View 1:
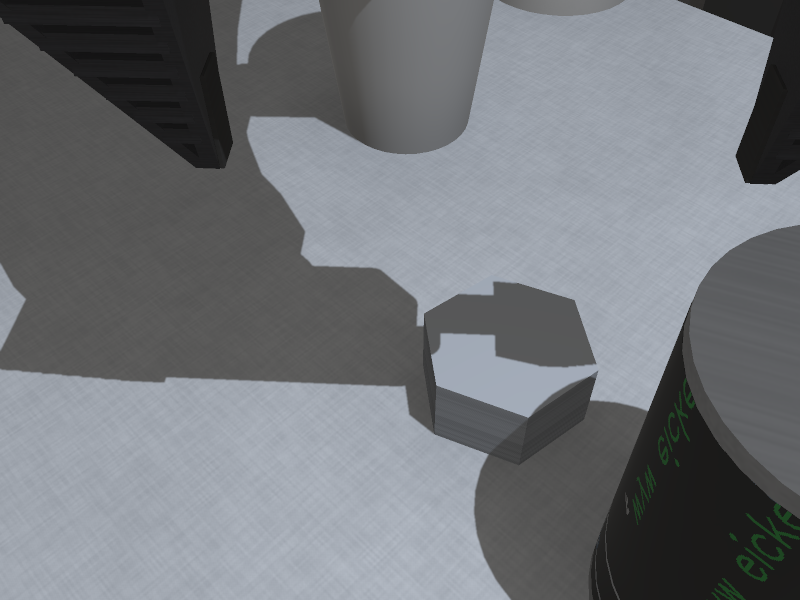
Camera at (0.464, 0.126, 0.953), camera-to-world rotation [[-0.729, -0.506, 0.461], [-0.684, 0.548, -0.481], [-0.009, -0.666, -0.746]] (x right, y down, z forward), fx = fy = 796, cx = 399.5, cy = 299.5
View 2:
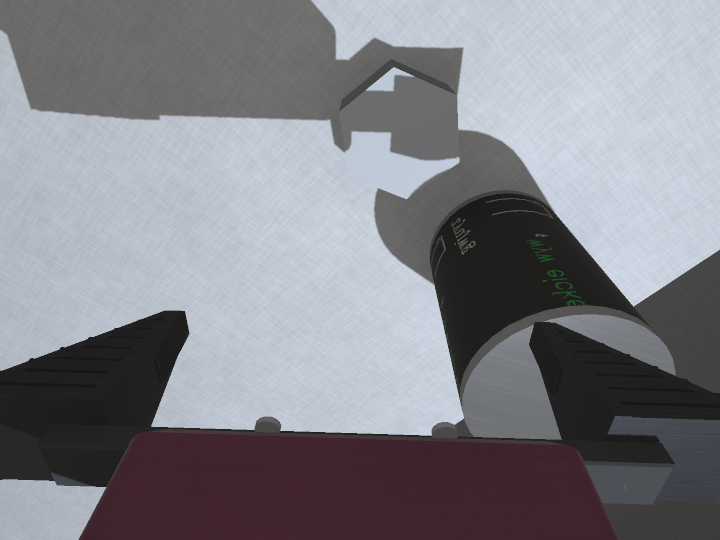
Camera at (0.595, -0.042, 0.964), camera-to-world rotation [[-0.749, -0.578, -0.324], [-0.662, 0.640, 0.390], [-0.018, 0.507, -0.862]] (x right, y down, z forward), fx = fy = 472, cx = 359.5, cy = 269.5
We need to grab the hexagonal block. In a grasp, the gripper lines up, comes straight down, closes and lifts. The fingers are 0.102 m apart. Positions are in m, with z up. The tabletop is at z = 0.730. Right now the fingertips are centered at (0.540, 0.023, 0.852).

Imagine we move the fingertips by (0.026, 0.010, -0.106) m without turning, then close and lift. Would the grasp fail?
Yes.

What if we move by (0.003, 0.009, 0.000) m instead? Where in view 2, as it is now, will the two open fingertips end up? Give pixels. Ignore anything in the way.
(163, 335) and (501, 346)

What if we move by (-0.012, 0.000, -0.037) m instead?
(248, 279) and (522, 287)

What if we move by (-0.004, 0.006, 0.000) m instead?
(189, 341) and (524, 352)

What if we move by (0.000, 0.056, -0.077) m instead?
(180, 295) and (391, 302)
